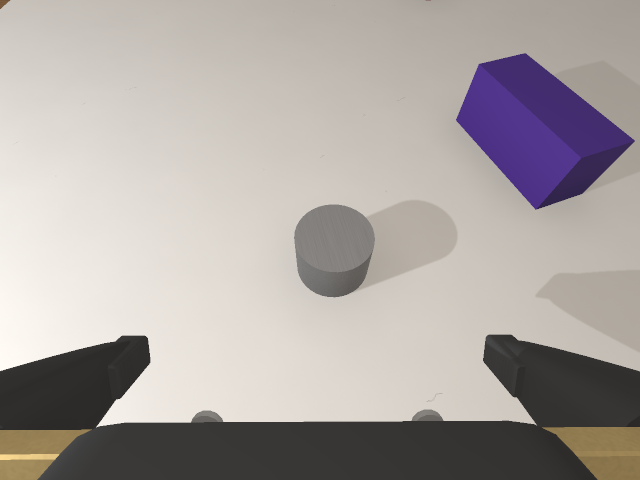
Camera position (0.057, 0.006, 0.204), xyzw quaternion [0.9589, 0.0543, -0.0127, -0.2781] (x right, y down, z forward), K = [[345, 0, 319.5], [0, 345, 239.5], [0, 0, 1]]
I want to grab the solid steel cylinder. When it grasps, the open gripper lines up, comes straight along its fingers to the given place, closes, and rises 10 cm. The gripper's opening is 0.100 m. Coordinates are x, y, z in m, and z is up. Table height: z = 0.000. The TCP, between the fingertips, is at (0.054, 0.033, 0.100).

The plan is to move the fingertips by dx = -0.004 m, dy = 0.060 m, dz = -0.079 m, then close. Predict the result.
A finger catches its edge, and pushes it aside.

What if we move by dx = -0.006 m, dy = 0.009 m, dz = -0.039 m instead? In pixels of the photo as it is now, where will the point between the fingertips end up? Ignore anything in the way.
(304, 349)

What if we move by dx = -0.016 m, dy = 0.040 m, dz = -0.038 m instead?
(292, 279)

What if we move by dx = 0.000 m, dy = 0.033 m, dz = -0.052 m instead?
(325, 308)

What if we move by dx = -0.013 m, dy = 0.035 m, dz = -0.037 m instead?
(298, 288)

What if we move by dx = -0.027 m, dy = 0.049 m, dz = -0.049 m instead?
(274, 271)

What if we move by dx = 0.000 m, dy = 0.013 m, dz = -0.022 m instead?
(321, 329)

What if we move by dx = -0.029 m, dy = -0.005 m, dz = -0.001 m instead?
(219, 355)

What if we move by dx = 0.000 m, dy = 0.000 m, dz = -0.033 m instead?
(317, 372)
